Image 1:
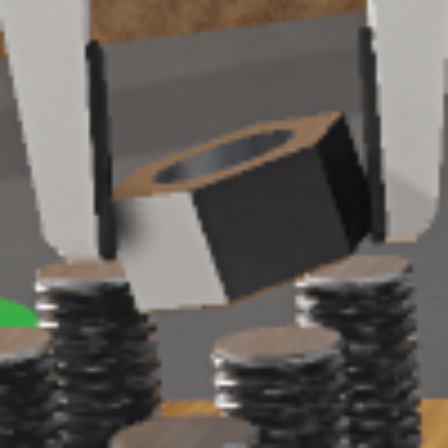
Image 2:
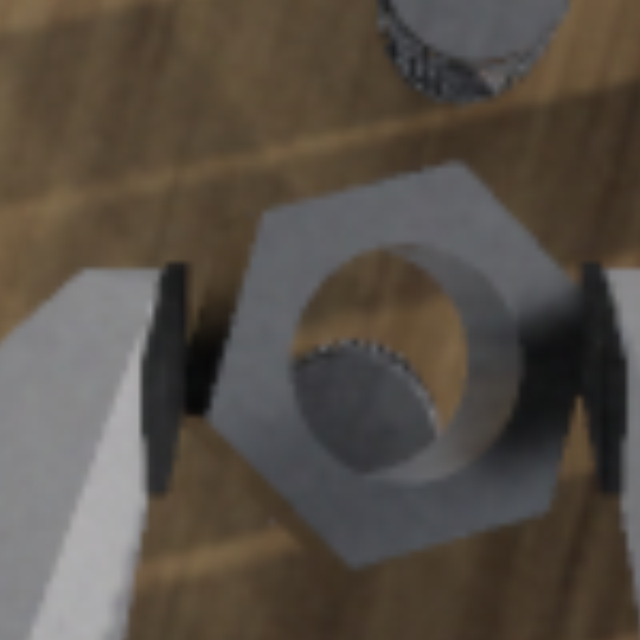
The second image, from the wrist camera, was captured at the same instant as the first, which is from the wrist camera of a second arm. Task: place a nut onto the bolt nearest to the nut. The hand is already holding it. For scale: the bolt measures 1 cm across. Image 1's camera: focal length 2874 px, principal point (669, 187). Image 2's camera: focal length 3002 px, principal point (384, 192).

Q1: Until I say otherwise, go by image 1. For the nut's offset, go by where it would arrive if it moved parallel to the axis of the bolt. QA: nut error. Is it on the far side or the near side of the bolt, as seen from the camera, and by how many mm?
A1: Near side, 4.4 mm
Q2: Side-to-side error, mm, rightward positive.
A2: -0.8 mm
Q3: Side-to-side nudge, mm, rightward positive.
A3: 0.8 mm
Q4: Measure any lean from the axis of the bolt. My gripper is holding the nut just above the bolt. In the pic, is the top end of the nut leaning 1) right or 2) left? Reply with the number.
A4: 2
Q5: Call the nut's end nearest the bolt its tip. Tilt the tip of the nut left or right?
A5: Left
